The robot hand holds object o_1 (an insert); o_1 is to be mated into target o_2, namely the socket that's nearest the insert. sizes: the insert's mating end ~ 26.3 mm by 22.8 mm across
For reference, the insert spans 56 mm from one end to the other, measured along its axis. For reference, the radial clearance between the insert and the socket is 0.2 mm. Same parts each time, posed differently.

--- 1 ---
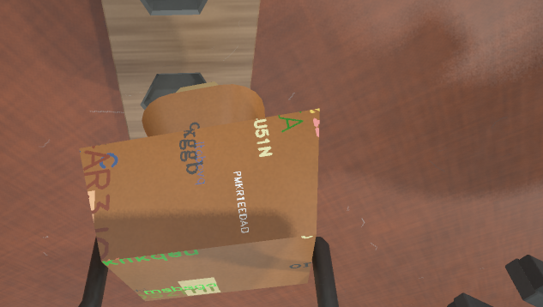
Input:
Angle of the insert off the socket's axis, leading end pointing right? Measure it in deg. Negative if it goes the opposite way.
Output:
-1
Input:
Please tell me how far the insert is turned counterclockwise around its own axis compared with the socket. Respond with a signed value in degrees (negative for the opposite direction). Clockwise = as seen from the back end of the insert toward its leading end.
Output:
+11
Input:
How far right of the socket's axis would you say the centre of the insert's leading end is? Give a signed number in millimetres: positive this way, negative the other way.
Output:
+8
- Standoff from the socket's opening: 14 mm

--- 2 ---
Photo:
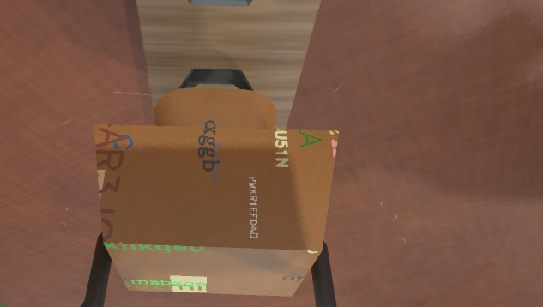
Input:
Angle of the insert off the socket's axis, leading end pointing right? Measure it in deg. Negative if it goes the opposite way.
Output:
0
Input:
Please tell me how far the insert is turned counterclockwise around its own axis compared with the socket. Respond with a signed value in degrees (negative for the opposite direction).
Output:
0
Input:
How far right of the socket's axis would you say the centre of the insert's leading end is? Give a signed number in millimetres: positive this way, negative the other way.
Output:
0
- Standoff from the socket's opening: 2 mm

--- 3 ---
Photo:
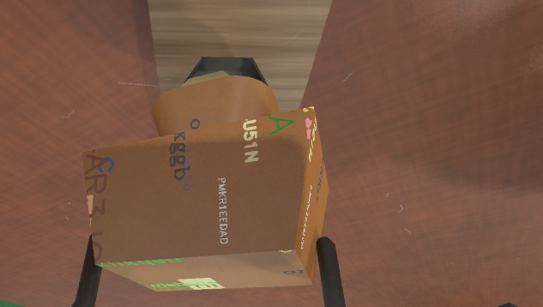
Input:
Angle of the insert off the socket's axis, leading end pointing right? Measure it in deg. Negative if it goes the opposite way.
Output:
+1
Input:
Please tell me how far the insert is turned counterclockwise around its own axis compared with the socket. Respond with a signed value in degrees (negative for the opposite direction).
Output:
+21
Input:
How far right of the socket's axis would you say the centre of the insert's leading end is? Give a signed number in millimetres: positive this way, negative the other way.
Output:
-3
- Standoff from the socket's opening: 3 mm

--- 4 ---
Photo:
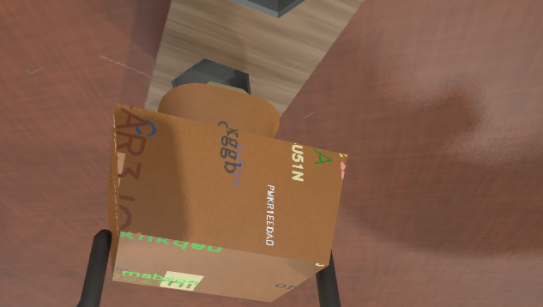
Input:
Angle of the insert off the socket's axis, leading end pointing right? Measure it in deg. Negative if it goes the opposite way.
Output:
-3
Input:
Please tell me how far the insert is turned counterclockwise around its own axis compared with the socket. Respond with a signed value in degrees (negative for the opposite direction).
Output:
+3
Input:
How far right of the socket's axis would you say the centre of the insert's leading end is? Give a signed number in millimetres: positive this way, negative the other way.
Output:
+2
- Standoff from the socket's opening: 6 mm

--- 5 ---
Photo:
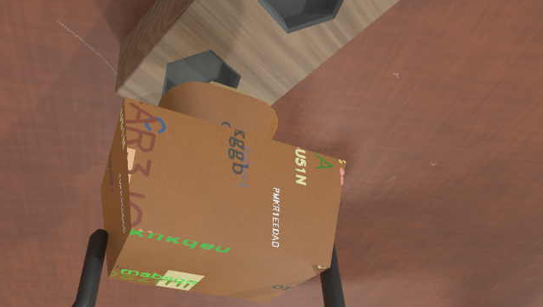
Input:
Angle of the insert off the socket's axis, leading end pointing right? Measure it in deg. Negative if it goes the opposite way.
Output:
+8
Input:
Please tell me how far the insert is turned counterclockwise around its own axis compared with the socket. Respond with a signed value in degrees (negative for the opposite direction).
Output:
+23
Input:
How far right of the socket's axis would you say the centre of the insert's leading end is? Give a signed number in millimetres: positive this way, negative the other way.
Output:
+4
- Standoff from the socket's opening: 12 mm
